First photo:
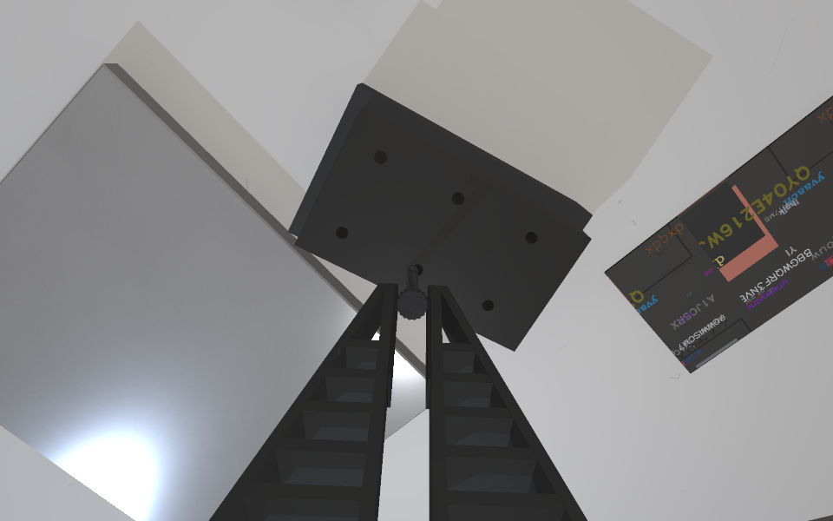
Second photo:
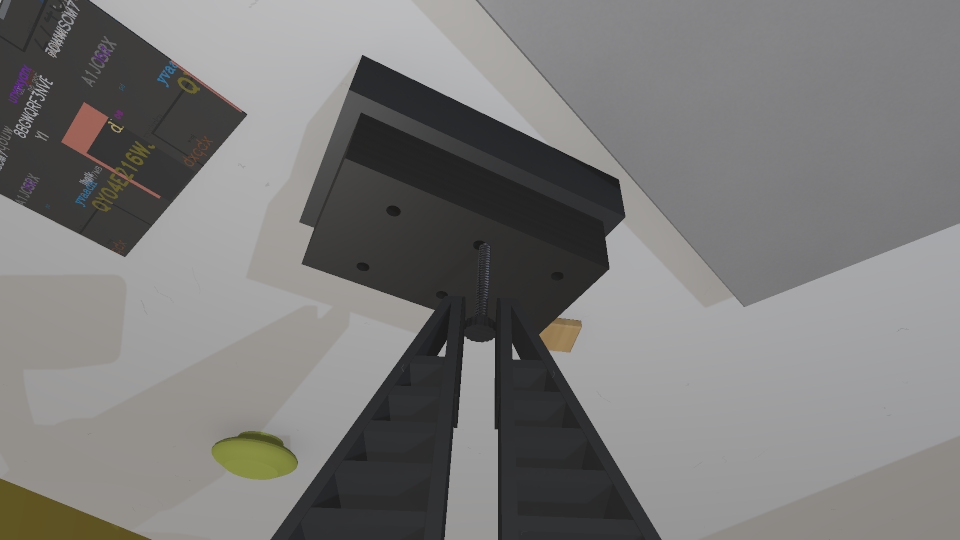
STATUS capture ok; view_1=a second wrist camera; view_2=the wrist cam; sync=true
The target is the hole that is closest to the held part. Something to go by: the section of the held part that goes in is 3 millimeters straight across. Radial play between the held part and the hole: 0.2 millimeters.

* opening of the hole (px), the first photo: [417, 270]
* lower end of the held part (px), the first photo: [412, 269]
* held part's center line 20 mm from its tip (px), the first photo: [412, 297]
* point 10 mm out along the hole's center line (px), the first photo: [417, 284]
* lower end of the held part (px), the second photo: [485, 246]
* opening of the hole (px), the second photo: [479, 245]
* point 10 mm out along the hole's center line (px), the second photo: [477, 276]
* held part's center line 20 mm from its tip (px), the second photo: [480, 314]
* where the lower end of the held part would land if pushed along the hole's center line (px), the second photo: [485, 246]
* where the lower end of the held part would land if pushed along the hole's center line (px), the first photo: [412, 269]

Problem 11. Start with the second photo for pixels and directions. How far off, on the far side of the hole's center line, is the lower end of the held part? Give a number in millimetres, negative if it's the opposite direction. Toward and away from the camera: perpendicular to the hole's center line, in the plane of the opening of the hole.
0

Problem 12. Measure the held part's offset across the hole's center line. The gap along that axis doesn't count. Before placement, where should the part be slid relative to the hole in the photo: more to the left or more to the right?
It should be slid more to the left.

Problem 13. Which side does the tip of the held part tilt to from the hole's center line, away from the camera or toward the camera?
toward

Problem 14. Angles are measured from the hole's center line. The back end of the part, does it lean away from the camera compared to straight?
Yes

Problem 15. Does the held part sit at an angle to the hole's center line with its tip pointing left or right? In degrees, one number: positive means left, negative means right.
0
